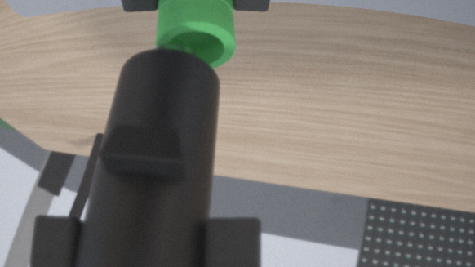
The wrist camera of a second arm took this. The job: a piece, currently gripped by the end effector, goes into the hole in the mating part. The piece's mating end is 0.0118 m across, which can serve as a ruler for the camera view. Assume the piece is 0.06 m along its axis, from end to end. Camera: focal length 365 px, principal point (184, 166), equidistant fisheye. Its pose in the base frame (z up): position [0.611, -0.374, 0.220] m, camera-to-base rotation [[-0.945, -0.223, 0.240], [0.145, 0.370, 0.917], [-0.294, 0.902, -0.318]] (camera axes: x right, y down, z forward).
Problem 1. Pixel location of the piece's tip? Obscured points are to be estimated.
(173, 60)
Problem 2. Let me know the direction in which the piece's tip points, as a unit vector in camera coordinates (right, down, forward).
[0.11, -0.89, 0.44]
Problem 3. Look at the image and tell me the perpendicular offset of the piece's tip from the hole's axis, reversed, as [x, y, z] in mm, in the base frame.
[-4.9, -0.3, -1.3]
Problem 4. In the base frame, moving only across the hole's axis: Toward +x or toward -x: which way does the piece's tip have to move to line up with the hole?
-x
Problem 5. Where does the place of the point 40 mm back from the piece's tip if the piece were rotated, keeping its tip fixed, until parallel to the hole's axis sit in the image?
(167, 236)
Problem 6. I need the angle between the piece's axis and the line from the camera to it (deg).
47 degrees
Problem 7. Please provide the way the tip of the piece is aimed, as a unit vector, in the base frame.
[0.20, 0.09, -0.98]
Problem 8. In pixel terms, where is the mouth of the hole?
(195, 49)
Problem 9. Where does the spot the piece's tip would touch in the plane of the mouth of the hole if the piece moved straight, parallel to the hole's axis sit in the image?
(174, 51)
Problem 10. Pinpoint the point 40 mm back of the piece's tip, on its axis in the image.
(145, 229)
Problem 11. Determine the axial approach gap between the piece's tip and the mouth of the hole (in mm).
2.4 mm
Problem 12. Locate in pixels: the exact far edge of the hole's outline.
(194, 65)
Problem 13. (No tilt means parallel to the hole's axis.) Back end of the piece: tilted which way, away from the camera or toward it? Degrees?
Toward the camera, 7°
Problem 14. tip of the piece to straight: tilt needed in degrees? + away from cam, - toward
-7°
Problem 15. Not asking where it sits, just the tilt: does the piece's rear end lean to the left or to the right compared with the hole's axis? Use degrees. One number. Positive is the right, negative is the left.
-5
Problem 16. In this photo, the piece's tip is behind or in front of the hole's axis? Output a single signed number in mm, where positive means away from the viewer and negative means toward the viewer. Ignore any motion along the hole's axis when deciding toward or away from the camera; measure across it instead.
1.1
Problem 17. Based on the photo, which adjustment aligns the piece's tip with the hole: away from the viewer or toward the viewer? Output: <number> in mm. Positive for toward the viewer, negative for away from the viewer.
1.1
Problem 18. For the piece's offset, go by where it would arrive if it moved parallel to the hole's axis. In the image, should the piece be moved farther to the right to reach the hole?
Yes
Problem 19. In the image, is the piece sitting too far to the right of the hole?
No
